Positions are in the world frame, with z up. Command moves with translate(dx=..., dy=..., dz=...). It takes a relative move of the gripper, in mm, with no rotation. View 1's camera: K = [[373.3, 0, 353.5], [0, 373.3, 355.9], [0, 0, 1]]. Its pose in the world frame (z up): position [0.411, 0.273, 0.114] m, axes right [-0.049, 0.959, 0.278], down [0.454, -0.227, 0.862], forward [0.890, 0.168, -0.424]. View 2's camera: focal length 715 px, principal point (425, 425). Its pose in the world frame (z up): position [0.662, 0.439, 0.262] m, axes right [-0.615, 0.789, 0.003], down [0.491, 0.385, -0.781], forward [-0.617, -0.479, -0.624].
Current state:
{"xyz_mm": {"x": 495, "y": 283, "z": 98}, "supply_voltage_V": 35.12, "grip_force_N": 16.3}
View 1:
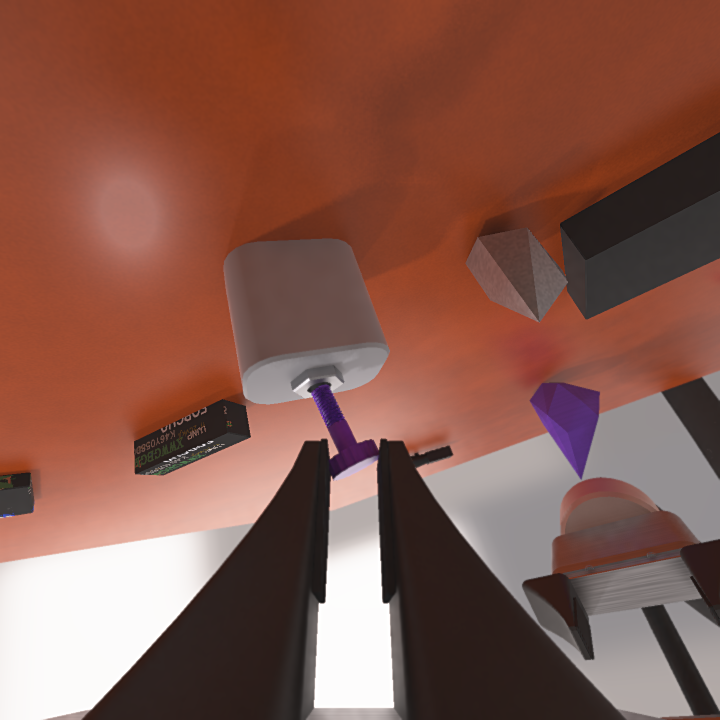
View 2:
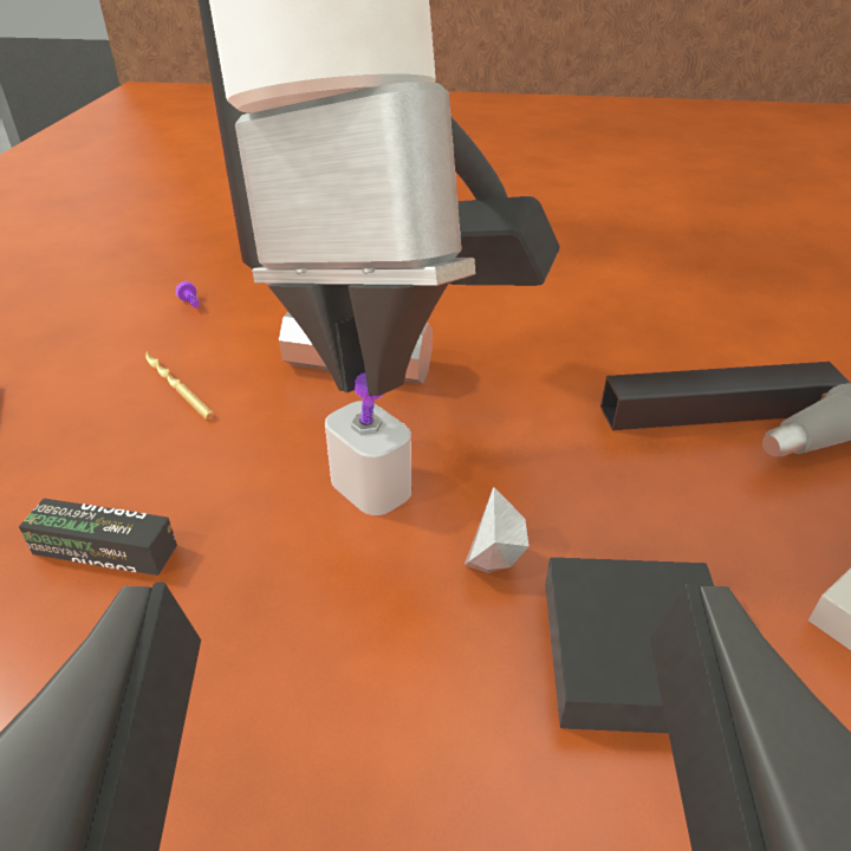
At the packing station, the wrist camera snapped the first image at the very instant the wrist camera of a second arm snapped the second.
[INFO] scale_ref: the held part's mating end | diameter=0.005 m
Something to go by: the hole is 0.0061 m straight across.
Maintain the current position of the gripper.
translate(dx=0, dy=0, dz=0)

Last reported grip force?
16.3 N
